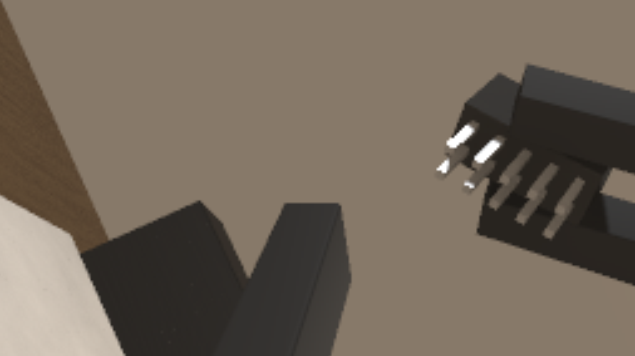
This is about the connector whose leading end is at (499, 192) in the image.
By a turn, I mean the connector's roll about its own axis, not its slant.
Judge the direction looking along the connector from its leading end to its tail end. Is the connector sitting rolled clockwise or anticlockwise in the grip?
clockwise
